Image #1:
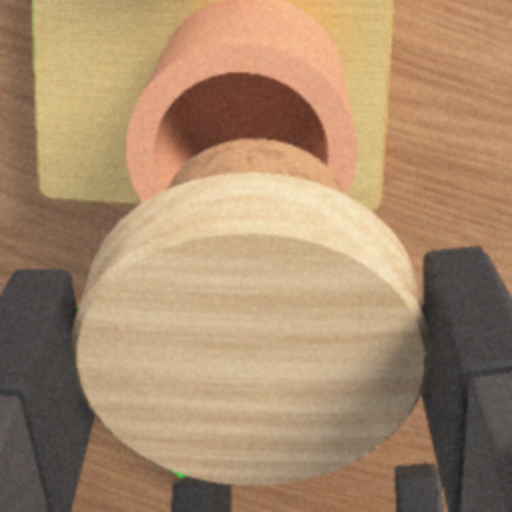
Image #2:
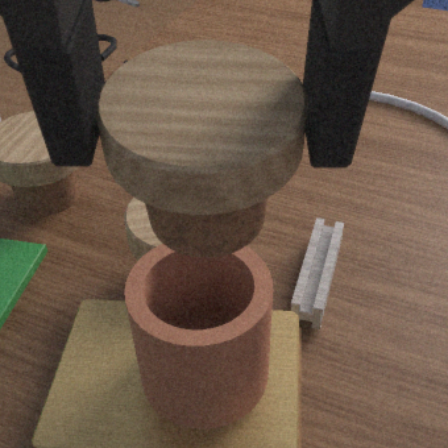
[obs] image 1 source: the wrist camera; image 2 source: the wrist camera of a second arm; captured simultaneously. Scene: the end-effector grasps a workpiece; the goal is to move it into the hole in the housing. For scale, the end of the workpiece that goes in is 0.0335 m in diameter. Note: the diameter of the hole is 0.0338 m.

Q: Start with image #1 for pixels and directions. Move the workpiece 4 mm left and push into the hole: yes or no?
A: No. Tilt the workpiece's back end 7 degrees toward the camera, pivoting on its leading end. Then make that move, and push it straight in.
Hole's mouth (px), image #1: [241, 155]
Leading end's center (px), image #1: [255, 221]
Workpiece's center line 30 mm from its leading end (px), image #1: [251, 336]
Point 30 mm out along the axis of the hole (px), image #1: [232, 221]
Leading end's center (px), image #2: [207, 212]
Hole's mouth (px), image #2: [198, 285]
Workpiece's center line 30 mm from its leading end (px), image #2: [203, 124]
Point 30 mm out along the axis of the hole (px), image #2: [193, 210]
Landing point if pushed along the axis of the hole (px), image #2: [211, 286]
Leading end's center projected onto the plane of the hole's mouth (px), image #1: [260, 156]
